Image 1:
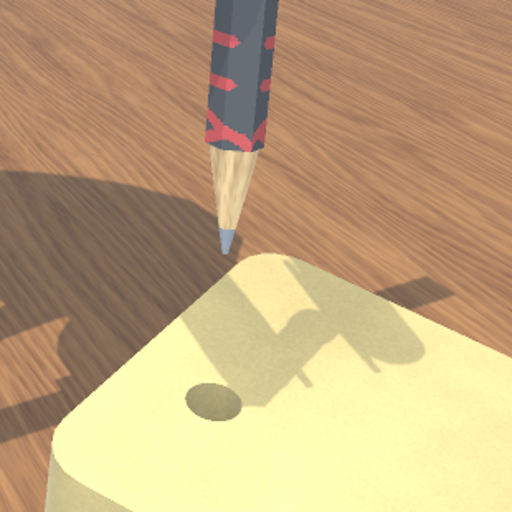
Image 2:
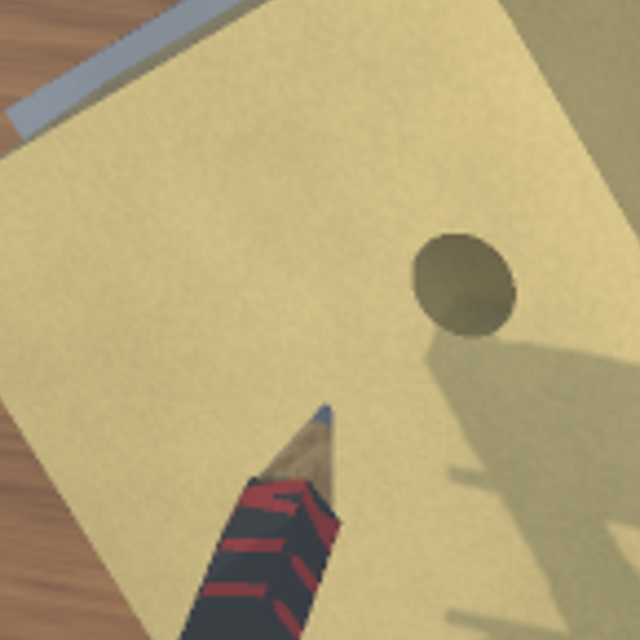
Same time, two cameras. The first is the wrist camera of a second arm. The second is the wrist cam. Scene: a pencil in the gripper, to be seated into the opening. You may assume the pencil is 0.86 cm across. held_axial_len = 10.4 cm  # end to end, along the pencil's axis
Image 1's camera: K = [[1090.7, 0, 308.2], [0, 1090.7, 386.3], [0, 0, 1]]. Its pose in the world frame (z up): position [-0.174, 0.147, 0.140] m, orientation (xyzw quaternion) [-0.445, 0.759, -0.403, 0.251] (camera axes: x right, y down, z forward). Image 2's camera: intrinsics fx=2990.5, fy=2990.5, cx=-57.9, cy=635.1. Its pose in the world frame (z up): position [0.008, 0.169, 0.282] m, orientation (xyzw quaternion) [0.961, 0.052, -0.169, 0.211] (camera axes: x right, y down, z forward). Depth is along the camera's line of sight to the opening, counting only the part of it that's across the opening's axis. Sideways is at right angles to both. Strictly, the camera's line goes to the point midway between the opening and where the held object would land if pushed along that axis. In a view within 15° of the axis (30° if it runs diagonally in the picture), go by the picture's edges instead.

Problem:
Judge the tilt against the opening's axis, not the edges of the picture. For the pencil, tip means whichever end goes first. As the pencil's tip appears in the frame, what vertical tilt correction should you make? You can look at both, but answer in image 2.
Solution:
Tip tilted down
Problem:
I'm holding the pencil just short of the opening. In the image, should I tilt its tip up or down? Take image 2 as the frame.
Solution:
Down
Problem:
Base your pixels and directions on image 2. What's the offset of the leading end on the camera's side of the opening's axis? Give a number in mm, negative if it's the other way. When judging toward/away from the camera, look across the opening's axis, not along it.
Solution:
3.3
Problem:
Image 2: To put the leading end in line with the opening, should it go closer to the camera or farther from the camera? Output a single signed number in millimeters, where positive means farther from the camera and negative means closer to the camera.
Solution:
3.3
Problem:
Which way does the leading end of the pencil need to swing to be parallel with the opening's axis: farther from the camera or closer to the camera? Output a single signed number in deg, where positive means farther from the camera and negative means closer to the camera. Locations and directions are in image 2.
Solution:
-9
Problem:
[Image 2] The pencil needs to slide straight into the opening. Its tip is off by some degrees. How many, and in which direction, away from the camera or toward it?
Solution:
9 degrees, away from the camera.
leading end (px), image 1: (225, 253)
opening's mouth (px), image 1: (213, 401)
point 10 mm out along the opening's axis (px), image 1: (224, 356)
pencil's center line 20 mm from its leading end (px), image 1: (236, 119)
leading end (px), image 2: (326, 408)
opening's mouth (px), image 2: (463, 285)
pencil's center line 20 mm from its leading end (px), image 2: (273, 547)
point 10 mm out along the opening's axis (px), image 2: (412, 333)
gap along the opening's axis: 29.2 mm
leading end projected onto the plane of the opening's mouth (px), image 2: (484, 259)
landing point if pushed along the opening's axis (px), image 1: (194, 397)
